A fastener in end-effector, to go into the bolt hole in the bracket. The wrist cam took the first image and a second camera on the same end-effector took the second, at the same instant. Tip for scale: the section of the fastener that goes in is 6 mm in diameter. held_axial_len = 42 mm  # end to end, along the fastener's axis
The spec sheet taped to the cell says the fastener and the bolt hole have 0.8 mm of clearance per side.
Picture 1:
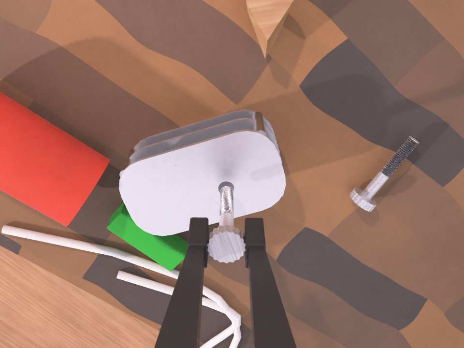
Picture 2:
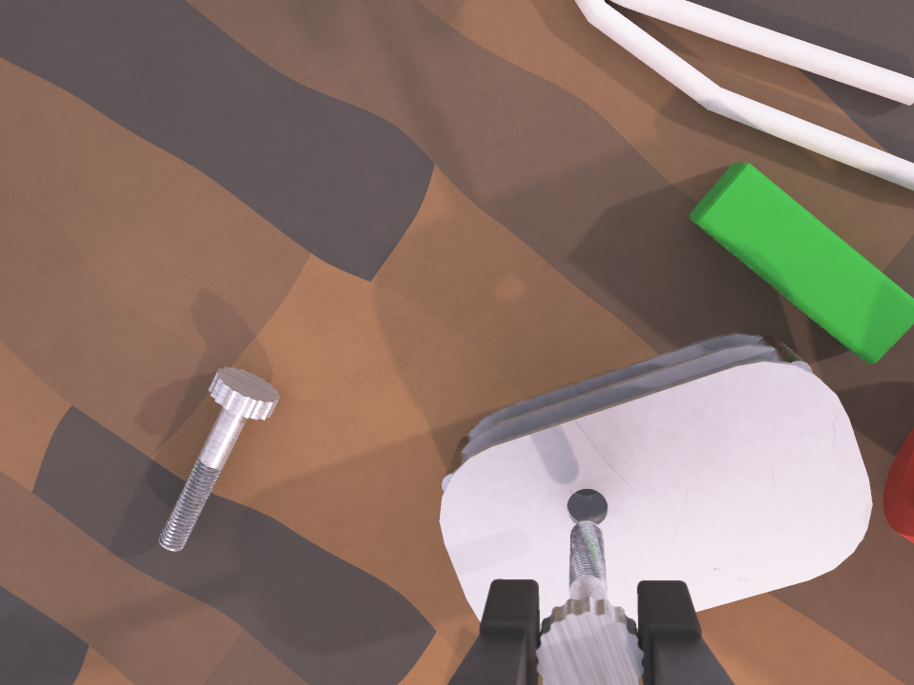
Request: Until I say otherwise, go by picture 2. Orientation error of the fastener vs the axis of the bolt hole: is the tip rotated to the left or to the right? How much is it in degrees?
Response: 0.2° right

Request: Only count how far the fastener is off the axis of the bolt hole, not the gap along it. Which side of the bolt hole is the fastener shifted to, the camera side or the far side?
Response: The far side, 2.4 mm.
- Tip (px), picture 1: (226, 191)
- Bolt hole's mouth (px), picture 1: (226, 188)
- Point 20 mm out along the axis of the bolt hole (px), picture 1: (225, 211)
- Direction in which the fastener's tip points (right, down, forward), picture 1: [-0.01, -0.46, 0.89]
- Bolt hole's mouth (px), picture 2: (587, 508)
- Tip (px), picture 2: (586, 535)
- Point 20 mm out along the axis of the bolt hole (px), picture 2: (588, 552)
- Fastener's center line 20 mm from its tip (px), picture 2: (587, 586)
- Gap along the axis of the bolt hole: 7.2 mm
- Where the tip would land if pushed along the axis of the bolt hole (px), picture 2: (586, 520)
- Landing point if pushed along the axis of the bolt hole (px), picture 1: (226, 184)
